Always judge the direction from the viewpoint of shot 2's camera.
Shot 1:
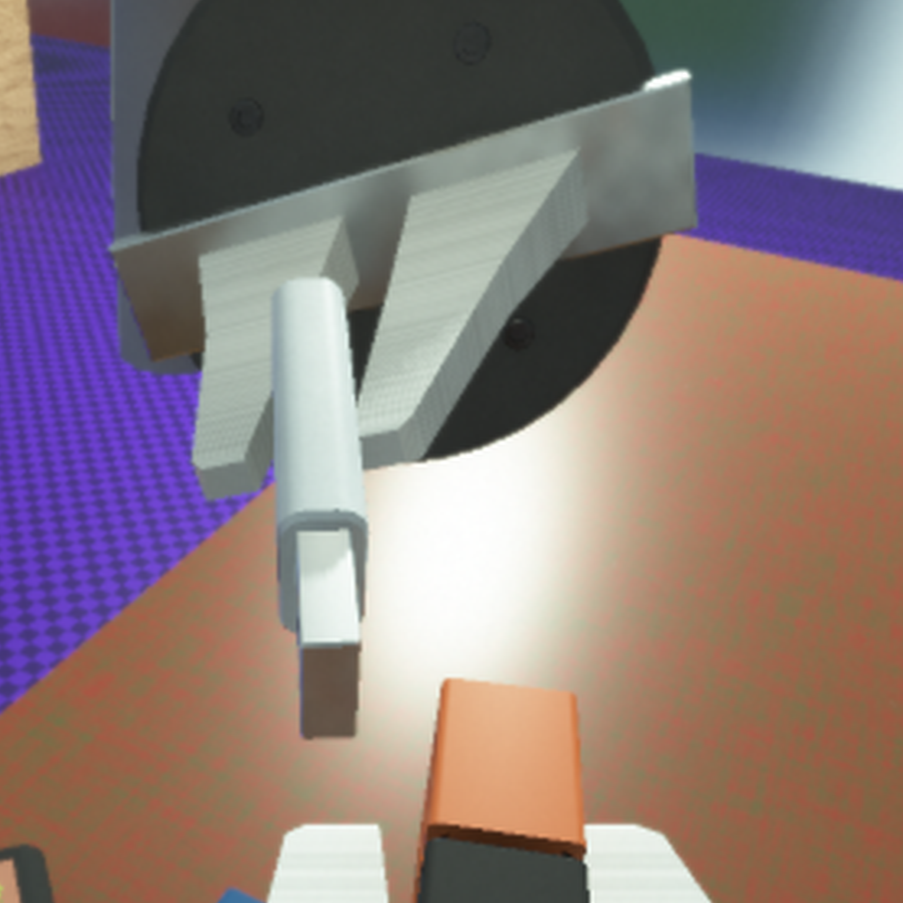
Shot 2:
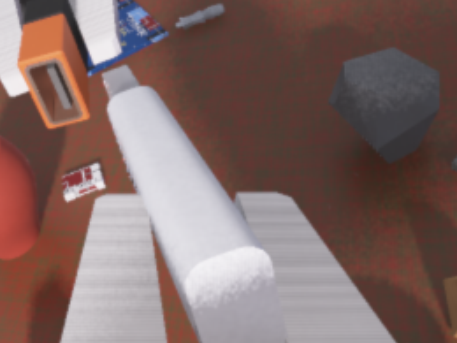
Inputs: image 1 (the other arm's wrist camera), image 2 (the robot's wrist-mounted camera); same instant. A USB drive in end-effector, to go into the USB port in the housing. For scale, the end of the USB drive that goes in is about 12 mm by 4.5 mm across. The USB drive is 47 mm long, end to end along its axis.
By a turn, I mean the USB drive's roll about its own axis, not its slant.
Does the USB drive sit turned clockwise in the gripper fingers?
no
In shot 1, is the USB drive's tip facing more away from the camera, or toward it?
toward
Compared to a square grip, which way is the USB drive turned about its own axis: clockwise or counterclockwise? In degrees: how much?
counterclockwise, 18°
